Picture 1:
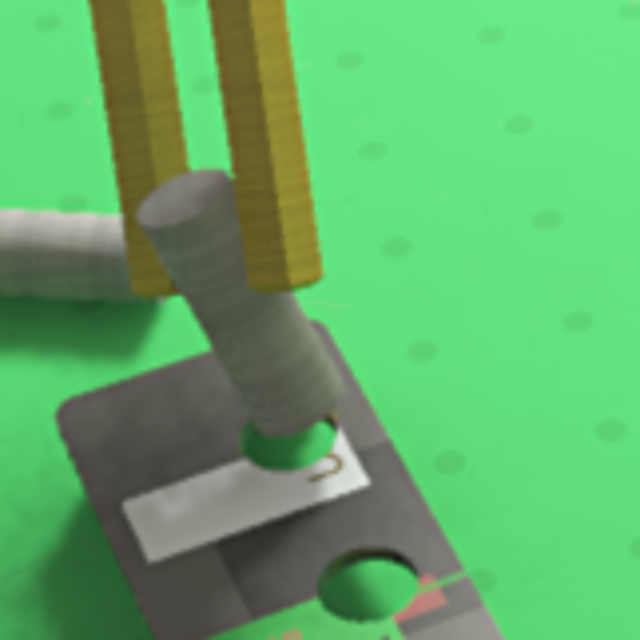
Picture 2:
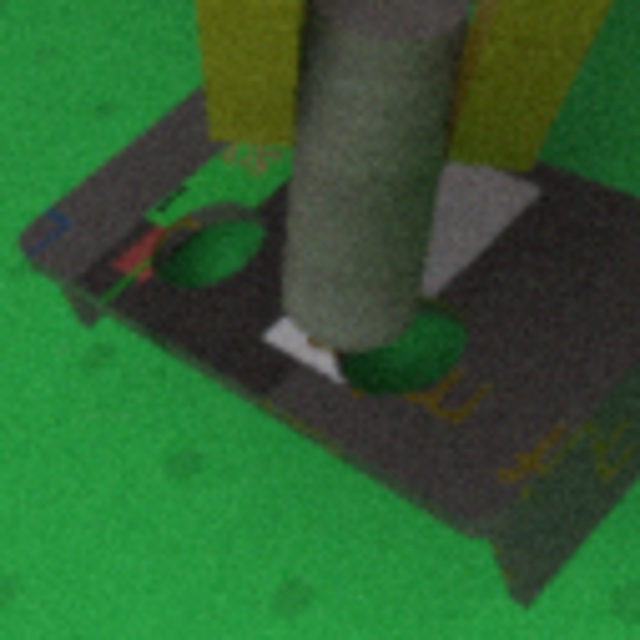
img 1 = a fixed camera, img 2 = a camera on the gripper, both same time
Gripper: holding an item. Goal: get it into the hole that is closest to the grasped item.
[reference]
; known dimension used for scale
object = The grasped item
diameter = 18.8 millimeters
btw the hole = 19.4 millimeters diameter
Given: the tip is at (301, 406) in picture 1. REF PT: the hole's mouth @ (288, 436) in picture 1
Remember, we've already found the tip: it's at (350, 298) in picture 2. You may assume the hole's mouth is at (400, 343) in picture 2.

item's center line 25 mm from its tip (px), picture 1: (245, 306)
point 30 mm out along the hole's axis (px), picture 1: (266, 328)
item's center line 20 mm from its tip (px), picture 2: (363, 191)
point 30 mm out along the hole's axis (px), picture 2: (340, 185)
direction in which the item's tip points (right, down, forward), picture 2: [-0.08, 0.73, 0.67]
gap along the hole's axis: 10 mm
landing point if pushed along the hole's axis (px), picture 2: (370, 348)
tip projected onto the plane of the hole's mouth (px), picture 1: (308, 442)

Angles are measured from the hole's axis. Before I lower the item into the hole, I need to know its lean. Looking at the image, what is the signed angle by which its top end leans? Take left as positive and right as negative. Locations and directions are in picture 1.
15.7°

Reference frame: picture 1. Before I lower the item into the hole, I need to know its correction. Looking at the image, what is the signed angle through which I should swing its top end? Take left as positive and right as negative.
-15.7°

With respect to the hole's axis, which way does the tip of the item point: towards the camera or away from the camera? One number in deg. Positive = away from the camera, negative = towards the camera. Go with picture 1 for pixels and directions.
-14.4

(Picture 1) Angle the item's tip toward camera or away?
away

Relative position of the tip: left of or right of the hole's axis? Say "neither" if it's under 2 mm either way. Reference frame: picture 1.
right
